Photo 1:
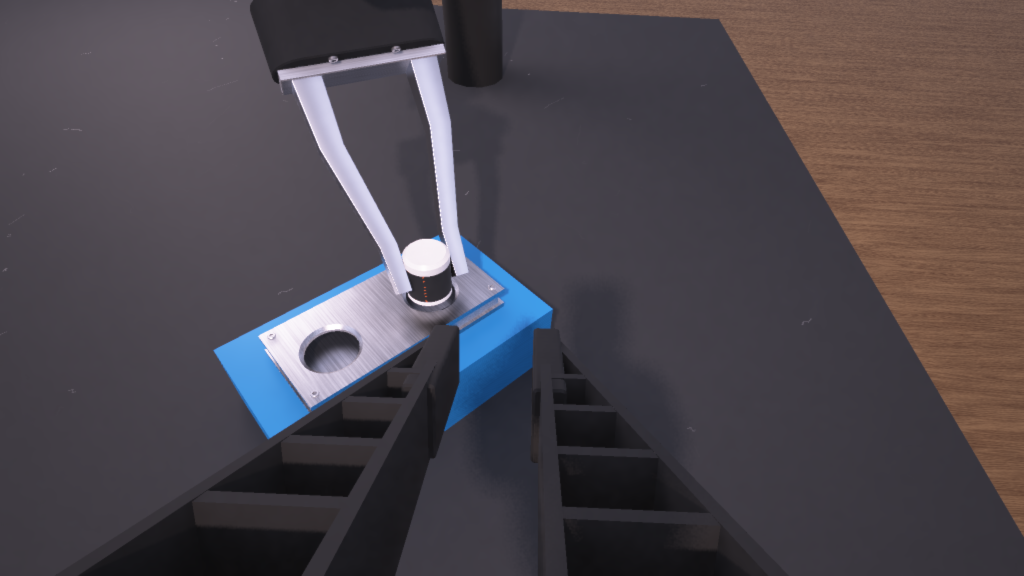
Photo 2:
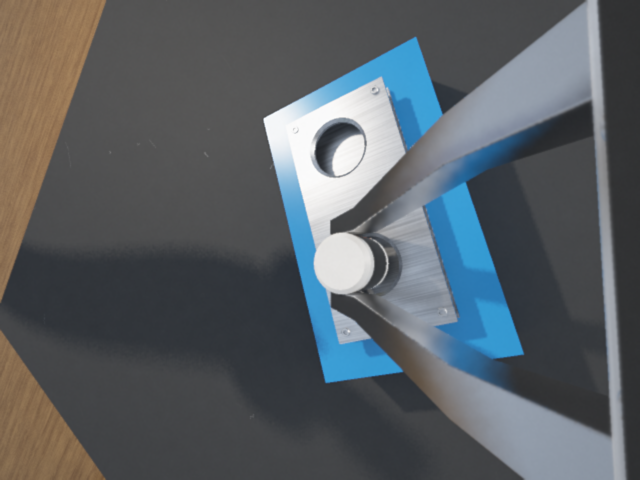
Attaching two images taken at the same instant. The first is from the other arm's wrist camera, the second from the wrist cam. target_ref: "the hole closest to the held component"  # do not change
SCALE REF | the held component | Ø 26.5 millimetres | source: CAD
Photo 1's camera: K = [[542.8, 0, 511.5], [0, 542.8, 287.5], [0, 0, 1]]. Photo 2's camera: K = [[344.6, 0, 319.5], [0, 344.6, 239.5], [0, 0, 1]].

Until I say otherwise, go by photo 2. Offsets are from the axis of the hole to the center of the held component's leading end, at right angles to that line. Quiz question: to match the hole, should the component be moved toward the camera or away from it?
Toward it
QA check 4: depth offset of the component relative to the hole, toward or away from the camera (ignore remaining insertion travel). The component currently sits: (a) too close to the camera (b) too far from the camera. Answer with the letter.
b
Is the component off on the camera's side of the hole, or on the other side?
the other side
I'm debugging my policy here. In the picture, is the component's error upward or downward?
Upward
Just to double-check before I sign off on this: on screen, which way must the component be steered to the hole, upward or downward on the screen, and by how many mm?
Downward, 1 mm
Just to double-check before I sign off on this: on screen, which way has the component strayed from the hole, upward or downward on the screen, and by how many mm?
Upward, 1 mm
